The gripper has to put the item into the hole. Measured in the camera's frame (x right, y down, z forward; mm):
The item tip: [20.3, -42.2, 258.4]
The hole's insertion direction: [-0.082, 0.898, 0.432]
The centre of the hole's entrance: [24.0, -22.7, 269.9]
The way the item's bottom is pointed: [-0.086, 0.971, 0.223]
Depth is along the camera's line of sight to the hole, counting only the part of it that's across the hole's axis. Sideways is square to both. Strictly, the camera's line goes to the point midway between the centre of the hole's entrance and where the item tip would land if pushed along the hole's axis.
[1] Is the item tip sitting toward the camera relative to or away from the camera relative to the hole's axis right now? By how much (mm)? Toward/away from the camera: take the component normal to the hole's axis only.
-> 3 mm toward

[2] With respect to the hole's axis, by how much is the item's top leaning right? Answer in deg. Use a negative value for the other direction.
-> -1

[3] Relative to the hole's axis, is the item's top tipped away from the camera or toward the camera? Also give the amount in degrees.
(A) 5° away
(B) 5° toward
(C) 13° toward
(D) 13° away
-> D

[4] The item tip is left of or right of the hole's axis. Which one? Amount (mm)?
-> 5 mm left
